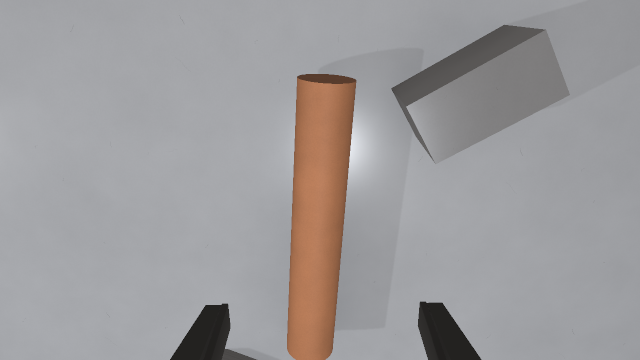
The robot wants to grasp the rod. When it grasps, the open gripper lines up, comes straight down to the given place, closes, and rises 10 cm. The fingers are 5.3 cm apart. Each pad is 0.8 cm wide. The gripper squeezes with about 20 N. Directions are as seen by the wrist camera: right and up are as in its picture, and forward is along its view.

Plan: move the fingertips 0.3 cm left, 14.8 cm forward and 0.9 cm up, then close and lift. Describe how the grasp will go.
It slips out of the fingers as they lift.

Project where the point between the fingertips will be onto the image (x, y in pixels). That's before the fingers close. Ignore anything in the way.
[317, 226]
